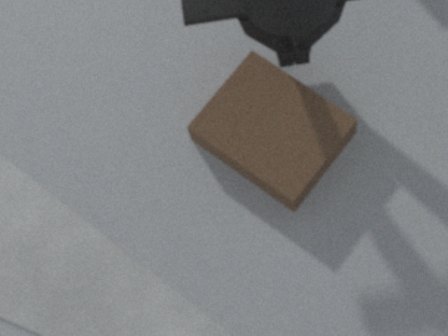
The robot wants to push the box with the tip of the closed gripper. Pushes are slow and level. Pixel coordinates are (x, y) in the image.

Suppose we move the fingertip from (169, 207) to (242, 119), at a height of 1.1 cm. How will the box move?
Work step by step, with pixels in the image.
In the image, it goes mostly up.
The center of mass is at (272, 129).
The push's line passes left of the center of mass.
Pushing up, left of the center of mass, turns it clockwise.
Answer: It slides, and turns clockwise by about 30° (seen from above).
